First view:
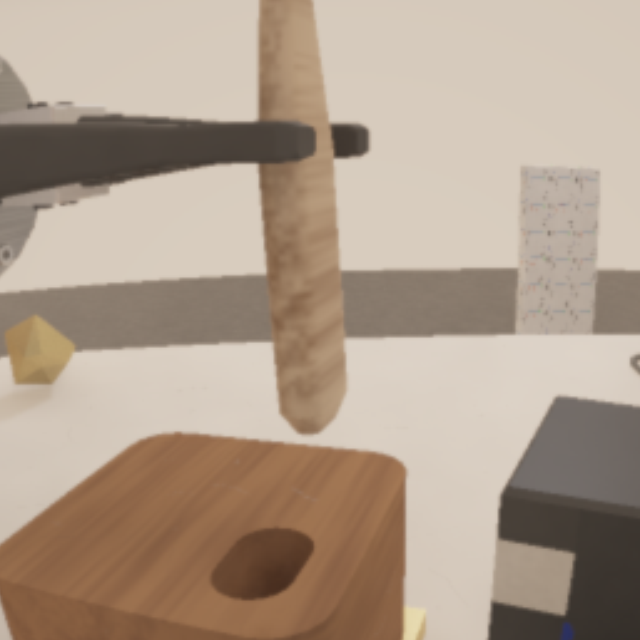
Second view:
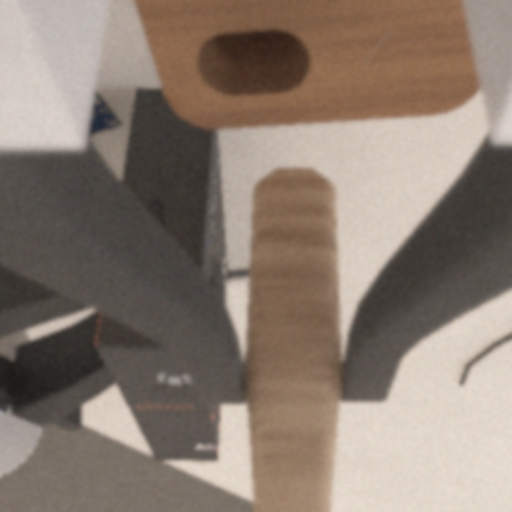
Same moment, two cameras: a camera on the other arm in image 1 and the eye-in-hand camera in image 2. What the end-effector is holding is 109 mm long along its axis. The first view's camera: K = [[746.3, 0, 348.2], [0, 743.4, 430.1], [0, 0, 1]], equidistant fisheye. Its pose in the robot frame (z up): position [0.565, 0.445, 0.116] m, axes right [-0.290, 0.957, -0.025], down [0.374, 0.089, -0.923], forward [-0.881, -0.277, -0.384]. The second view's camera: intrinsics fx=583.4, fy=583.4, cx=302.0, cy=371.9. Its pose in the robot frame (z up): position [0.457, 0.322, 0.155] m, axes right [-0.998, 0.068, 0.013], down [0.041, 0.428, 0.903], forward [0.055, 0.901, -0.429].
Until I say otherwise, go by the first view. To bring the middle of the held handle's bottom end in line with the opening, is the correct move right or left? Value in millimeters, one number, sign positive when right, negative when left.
-10.0

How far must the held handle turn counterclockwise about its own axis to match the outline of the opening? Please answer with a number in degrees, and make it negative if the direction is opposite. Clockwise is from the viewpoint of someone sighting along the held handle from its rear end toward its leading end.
4

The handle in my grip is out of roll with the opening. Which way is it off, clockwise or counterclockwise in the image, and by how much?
Clockwise, by 4°.

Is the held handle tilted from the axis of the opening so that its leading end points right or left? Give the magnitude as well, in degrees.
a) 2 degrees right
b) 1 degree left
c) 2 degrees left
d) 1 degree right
a

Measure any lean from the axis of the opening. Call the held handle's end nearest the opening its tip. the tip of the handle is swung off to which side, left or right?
right

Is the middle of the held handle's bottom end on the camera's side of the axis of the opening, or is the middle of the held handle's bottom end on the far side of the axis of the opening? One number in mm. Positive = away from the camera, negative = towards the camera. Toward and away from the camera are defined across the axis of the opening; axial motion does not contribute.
3.8
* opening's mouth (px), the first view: (263, 561)
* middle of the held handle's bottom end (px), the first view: (316, 423)
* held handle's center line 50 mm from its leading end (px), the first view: (292, 98)
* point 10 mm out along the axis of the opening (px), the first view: (258, 508)
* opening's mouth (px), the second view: (253, 64)
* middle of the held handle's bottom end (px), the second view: (294, 176)
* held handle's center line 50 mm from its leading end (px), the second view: (293, 413)
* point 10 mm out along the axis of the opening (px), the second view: (252, 99)
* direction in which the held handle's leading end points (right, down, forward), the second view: [0.00, -0.89, 0.46]
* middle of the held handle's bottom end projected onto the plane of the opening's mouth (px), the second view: (293, 95)
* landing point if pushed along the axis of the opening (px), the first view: (321, 545)
